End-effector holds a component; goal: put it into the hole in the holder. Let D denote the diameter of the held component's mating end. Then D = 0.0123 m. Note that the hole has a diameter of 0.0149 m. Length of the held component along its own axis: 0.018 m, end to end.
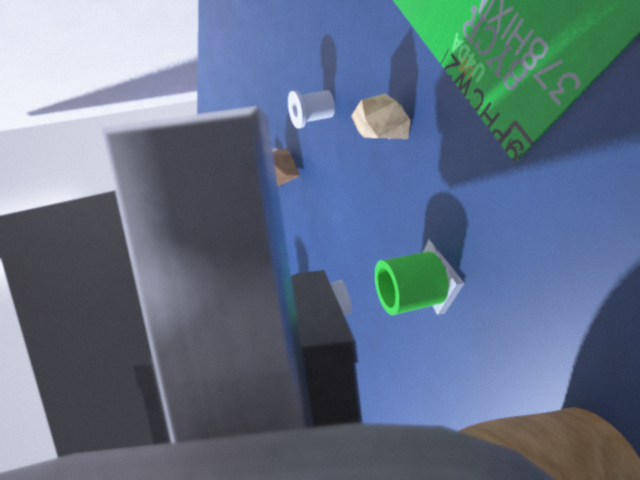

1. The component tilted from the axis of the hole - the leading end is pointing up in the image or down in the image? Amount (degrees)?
Up, 4°
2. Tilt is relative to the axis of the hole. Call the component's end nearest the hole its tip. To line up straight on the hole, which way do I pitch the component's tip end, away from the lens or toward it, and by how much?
Away from the lens, 6°
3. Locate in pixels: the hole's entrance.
(386, 287)
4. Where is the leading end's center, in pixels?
(345, 296)
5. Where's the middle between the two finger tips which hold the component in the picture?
(314, 301)
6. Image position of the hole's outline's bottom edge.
(391, 307)
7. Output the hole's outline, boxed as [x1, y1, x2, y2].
[377, 267, 395, 307]
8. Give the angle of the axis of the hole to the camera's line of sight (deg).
68°
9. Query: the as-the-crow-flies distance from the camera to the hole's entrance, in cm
14.5 cm
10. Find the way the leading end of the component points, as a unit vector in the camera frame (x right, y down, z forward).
[0.95, -0.26, 0.15]
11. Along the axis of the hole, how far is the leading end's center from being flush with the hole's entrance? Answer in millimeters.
15.6 mm
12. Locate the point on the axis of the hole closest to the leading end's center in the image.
(346, 296)
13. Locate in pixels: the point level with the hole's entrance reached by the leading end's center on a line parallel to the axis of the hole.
(386, 287)
